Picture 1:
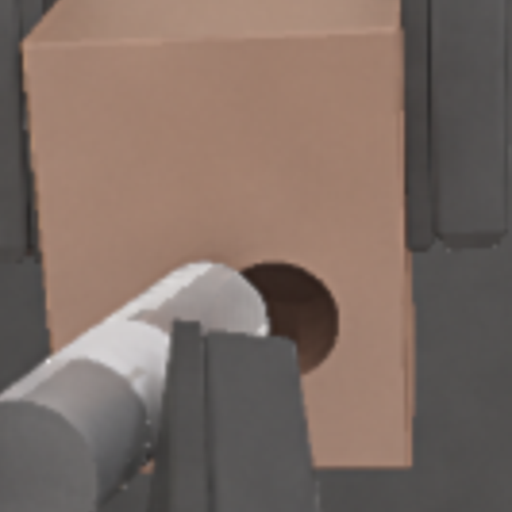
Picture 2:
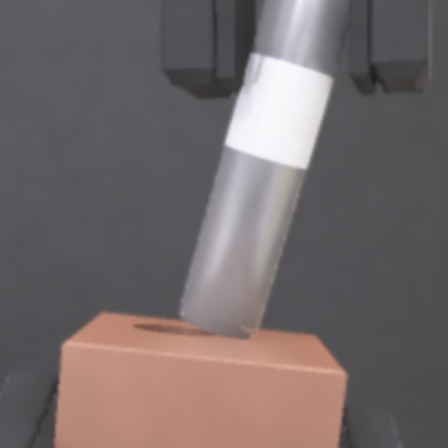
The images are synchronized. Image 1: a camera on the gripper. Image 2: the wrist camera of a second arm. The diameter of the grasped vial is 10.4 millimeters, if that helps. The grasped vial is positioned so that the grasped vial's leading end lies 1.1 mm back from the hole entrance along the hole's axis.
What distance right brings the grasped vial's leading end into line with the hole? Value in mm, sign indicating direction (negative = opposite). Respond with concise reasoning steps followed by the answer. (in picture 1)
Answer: Leading end at (211,319), hole at (275,322)
Gap along the axis ≈ 1.1 mm
Pushed straight in, it lands at (212,314)
Its miss has a component of 62.7 px left
Scale that way ≈ 11.63 px/mm
Offset = 62.7 / 11.63 = 5.4 mm
=> +5.4
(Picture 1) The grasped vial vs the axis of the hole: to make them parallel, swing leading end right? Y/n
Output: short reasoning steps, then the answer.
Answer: Leading end at (211,319)
30 mm back along its center line: (96,414)
If it were straight, that would be at (168,458)
The difference has a component of 81.4 px left
At about 13.76 px/mm, that's 81.4 / 13.76 = 5.9 mm
Its tail end leans asin(5.9 / 30) = 11° that way, so its leading end points right
=> no
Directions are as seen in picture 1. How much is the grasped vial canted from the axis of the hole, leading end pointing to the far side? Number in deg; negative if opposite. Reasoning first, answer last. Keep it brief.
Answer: Leading end at (211,319)
30 mm back along its center line: (96,414)
If it were straight, that would be at (168,458)
The difference has a component of 21.5 px to the near side
At about 12.45 px/mm, that's 21.5 / 12.45 = 1.7 mm
Its tail end leans asin(1.7 / 30) = 3° that way, so its leading end points to the far side
=> +3
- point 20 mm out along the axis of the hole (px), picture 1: (256,410)
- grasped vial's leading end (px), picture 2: (216,326)
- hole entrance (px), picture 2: (174,330)
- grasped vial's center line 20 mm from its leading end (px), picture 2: (260,174)
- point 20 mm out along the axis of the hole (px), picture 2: (190,173)
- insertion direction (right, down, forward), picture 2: [-0.11, 0.98, 0.18]
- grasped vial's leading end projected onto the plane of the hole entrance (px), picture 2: (216,335)
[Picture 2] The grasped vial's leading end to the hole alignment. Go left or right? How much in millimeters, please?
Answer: 5.4 mm left
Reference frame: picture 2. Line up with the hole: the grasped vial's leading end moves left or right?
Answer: left
